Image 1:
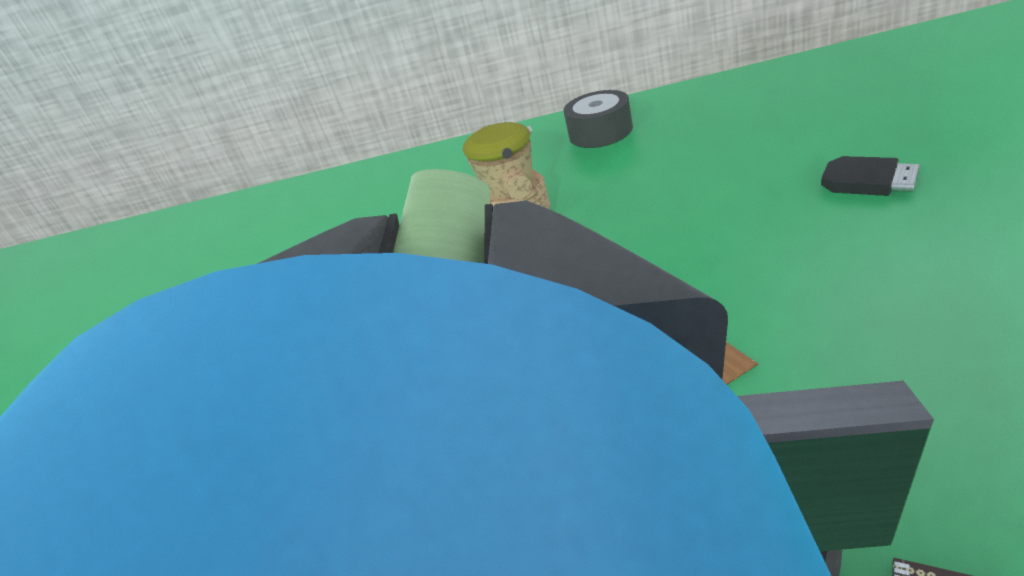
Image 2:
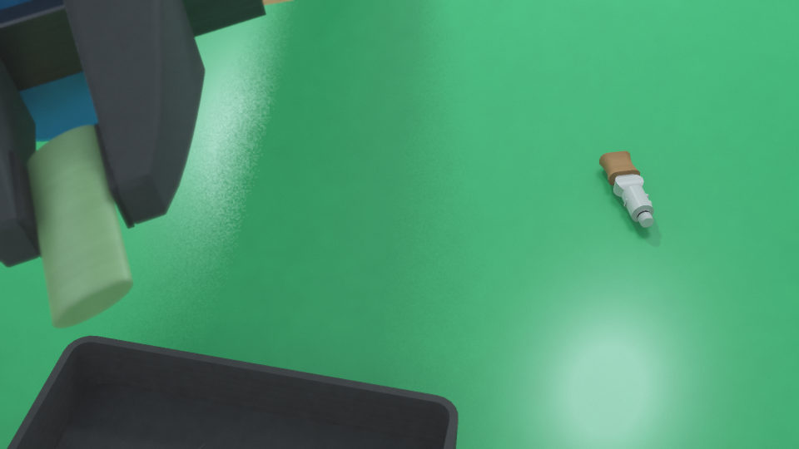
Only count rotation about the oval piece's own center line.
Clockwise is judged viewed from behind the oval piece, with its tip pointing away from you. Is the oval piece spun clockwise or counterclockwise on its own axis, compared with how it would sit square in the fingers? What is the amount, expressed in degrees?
Clockwise, 17°
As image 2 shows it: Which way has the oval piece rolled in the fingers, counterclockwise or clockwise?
Counterclockwise
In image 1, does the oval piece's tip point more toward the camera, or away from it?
Away
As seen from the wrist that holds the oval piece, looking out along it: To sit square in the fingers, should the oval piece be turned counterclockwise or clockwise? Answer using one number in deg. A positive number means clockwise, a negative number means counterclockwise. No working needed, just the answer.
-17
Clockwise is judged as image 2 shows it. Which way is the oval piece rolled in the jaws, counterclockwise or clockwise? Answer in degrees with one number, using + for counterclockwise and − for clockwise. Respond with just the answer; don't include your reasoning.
17
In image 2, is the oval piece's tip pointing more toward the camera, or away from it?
Toward
